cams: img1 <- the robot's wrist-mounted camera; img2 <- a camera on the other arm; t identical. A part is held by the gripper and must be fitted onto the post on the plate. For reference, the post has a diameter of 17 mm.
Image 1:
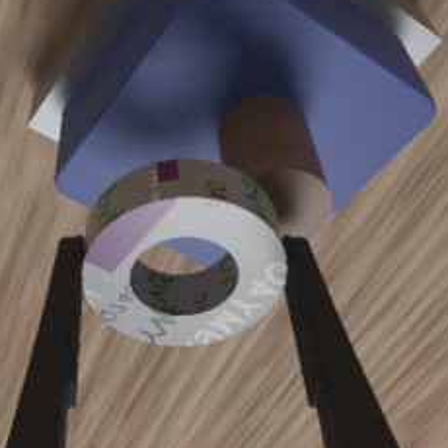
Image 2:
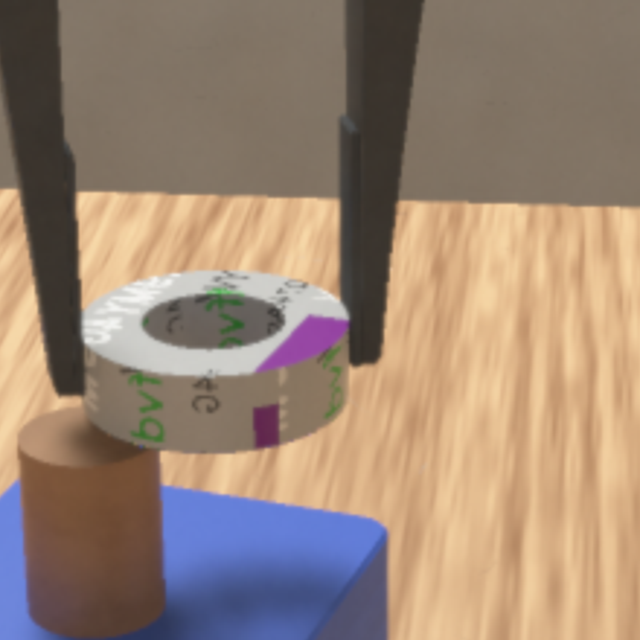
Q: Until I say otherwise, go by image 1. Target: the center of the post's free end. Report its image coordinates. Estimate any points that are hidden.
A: (280, 211)

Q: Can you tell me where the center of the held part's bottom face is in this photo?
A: (180, 237)

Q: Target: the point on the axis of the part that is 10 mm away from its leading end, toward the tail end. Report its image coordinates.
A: (184, 277)

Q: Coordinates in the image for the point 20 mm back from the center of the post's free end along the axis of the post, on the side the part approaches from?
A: (300, 296)

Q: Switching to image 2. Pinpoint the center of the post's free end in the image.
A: (88, 435)

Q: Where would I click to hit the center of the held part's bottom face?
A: (215, 396)

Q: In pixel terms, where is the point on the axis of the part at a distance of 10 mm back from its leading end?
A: (213, 321)

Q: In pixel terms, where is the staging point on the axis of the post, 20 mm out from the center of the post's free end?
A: (80, 280)

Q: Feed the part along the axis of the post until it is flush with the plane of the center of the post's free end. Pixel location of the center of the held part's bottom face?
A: (215, 404)

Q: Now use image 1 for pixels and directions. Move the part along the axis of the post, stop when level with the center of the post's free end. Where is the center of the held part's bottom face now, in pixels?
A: (180, 233)

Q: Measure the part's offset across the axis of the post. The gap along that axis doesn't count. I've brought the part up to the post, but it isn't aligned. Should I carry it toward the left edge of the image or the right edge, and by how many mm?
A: The right edge, 17.1 mm

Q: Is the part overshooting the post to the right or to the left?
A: left

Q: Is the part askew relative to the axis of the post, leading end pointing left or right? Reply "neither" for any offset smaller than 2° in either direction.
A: neither

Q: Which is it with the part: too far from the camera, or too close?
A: Too far from the camera, 1.3 mm.

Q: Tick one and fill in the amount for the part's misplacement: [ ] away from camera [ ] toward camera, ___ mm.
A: Away from camera, 1.3 mm
